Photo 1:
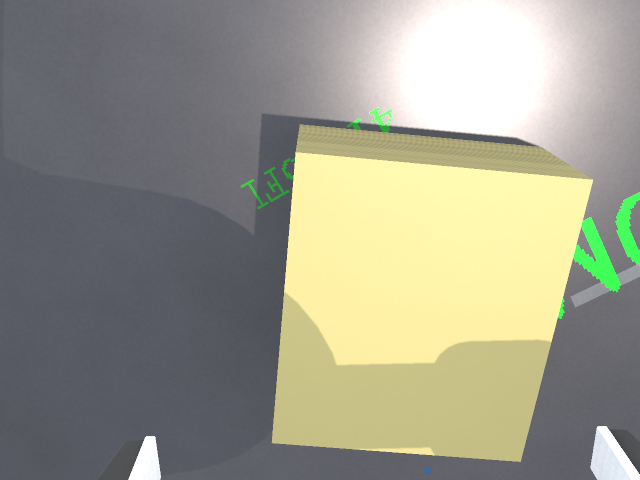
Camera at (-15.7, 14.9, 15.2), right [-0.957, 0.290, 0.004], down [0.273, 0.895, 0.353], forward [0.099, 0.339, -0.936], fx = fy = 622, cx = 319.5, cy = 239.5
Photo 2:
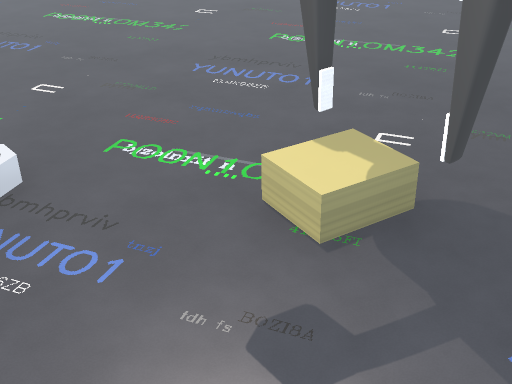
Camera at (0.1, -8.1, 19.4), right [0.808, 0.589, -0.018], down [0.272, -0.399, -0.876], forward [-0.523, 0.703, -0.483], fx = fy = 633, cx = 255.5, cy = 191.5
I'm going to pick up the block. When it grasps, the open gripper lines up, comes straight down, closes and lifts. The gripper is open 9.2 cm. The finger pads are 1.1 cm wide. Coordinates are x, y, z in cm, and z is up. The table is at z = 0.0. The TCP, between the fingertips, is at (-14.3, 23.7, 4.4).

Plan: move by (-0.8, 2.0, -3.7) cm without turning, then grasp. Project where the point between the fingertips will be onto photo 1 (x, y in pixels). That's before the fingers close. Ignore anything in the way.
(409, 409)

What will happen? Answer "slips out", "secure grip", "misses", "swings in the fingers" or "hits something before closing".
slips out

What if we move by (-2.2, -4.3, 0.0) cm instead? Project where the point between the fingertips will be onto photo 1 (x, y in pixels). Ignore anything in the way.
(431, 242)

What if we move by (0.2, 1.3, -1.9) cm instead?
(373, 444)

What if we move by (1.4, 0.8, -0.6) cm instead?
(321, 474)
